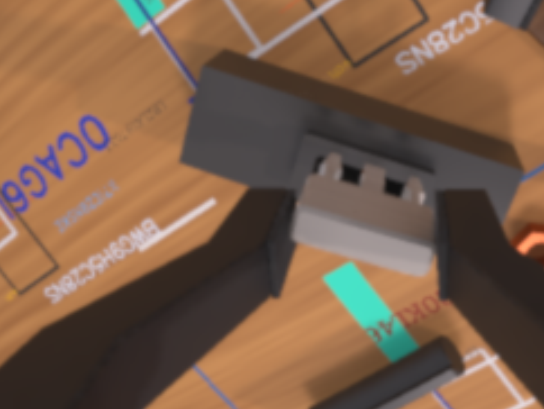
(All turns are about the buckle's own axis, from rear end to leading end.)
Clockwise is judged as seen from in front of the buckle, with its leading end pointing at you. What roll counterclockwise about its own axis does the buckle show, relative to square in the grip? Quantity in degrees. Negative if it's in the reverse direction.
18
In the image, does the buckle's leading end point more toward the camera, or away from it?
Away
